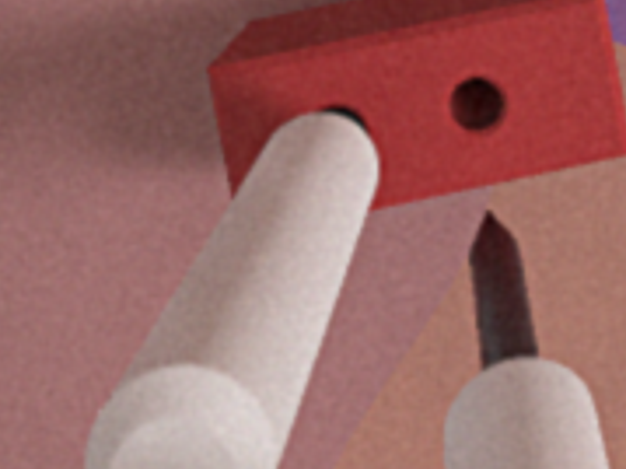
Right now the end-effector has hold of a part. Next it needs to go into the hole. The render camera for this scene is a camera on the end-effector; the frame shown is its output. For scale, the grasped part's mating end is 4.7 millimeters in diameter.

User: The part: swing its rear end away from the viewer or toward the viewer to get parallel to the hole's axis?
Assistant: Toward

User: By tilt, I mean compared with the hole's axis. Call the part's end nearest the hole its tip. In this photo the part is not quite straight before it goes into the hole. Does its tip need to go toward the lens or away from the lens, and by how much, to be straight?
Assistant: Away from the lens, 7°

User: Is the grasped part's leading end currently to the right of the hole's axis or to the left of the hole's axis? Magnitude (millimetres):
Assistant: Right, 2.9 mm

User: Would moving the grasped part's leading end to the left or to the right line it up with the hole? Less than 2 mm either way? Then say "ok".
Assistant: Left

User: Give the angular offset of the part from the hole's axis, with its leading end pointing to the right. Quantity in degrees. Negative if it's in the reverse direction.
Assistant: -8

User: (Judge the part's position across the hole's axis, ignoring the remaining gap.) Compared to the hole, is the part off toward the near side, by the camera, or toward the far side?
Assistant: Toward the far side, 6.0 mm.

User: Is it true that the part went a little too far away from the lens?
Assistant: Yes

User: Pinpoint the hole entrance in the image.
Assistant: (475, 106)

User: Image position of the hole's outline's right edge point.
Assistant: (502, 109)

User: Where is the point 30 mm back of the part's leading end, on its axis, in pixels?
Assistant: (519, 422)

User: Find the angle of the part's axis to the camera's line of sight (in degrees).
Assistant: 30°

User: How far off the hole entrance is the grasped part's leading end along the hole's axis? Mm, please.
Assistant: 13.2 mm

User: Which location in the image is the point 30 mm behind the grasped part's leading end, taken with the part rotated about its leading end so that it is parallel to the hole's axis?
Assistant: (470, 368)

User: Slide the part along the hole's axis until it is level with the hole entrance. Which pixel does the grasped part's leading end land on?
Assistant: (494, 165)
